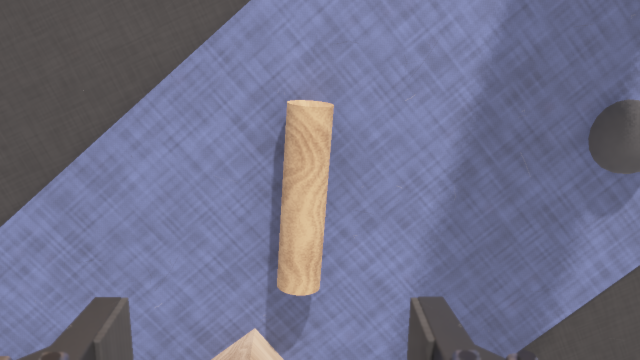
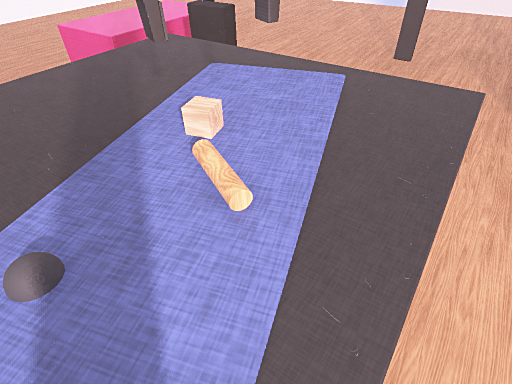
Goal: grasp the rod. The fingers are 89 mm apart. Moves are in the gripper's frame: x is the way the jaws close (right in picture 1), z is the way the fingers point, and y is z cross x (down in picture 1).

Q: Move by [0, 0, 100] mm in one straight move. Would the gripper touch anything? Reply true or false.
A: false

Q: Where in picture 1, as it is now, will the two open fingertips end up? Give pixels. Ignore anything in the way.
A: [191, 222] and [372, 223]

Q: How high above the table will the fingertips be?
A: 57 mm

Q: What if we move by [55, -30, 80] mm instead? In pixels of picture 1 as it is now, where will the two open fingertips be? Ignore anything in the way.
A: [303, 176] and [500, 177]

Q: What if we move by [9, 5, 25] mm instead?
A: [178, 304] and [420, 304]

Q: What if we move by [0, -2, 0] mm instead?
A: [131, 323] and [408, 323]

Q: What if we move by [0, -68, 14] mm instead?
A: [128, 110] and [412, 113]

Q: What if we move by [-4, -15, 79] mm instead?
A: [173, 207] and [370, 207]
